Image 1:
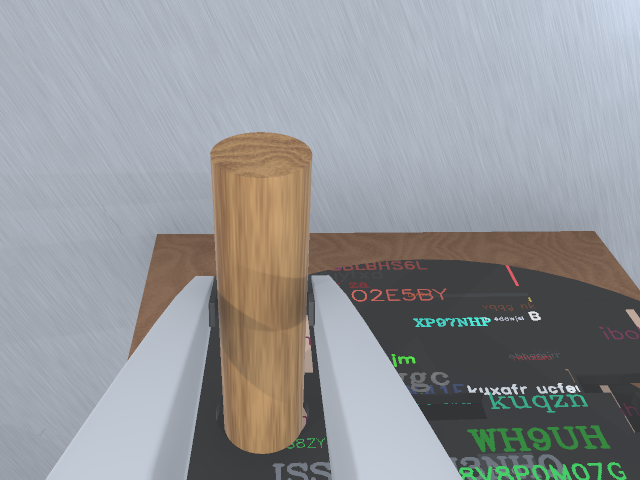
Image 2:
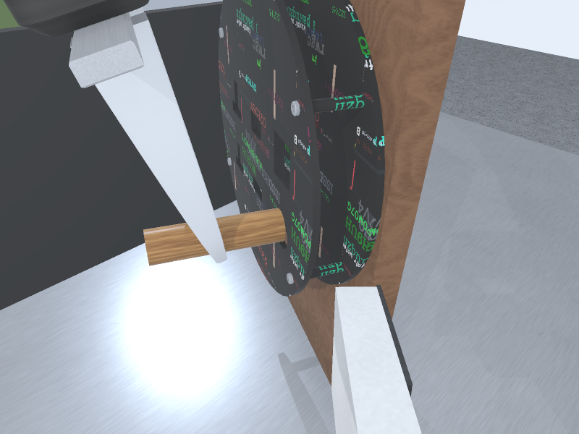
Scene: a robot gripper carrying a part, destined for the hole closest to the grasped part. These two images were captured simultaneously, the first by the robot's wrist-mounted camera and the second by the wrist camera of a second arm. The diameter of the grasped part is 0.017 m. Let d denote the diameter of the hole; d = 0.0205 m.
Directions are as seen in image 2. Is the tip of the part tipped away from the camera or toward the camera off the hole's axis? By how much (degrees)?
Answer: away, 1°
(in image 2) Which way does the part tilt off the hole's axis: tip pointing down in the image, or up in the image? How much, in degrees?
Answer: down, 1°
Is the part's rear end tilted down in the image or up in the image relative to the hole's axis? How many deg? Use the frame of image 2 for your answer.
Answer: up, 1°
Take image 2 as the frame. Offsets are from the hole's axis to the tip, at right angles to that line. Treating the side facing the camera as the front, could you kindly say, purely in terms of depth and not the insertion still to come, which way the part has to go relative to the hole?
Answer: Toward the back
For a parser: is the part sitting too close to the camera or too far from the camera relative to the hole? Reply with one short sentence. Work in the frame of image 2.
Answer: It is too close to the camera.
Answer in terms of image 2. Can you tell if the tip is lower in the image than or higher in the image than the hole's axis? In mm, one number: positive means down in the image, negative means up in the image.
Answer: -2.9
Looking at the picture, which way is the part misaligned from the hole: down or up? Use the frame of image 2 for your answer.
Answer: Up
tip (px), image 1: (263, 422)
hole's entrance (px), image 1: (262, 411)
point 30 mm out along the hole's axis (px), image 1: (261, 303)
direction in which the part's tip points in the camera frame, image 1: [-0.04, 0.83, 0.55]
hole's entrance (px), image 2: (280, 230)
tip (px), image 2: (280, 224)
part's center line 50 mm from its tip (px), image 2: (179, 242)
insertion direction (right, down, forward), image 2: [0.94, -0.18, 0.29]
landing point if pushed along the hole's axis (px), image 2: (280, 224)
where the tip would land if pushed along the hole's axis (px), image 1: (263, 423)
